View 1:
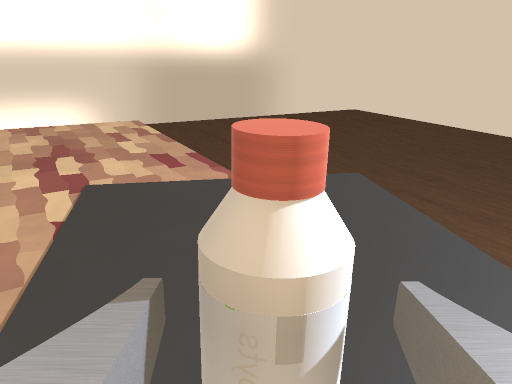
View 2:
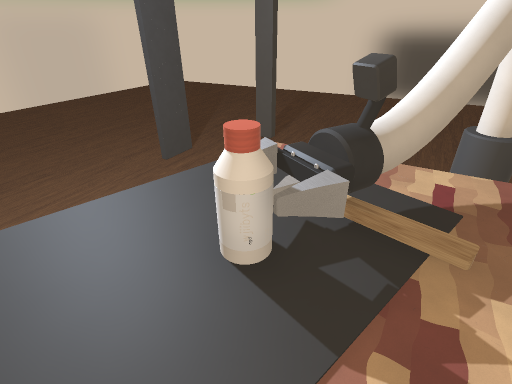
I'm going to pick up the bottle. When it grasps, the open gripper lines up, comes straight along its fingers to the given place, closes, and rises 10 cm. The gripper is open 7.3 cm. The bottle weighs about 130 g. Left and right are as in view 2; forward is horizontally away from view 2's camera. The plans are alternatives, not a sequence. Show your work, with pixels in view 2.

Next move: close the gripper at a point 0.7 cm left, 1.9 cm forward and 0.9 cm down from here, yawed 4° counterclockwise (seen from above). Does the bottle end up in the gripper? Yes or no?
Open fingertips: [224, 170] and [266, 200]
Their height above the table: 5.4 cm
Way in: a finger hits the bottle at [272, 205].
Answer: No

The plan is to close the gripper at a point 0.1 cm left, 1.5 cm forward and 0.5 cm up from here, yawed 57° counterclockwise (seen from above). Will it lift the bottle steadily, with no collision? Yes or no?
Open fingertips: [208, 171] and [289, 172]
Their height above the table: 6.8 cm
Way in: clear.
The fingers overlap it by 0.4 cm from their tips.
They only catch its edge, so the first finger pushes it aside.
Answer: No

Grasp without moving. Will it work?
Open fingertips: [231, 169] and [273, 204]
Their height above the table: 6.3 cm
Way in: clear.
The fingers overlap it by 1.8 cm from their tips.
Width at the pads: 4.5 cm
Once gripped, the pads press on it about 15° from head-on.
Weight: about 130 g
Center of mass: [244, 201]
The pads can hold that.
Answer: Yes.

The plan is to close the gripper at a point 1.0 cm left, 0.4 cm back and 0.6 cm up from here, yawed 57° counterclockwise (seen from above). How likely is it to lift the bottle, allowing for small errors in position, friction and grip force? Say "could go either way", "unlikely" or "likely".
Open fingertips: [195, 179] and [282, 181]
Their height above the table: 6.9 cm
Way in: clear.
The fingers overlap it by 2.4 cm from their tips.
Width at the pads: 4.8 cm
Once gripped, the pads press on it about 5° from head-on.
Weight: about 130 g
Center of mass: [244, 201]
The pads can hold that.
Answer: likely

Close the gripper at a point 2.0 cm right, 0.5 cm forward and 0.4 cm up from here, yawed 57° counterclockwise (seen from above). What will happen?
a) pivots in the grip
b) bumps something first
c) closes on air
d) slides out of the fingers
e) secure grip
Open fingertips: [231, 177] and [315, 178]
Their height above the table: 6.7 cm
Way in: a finger hits the bottle at [232, 179].
Answer: b
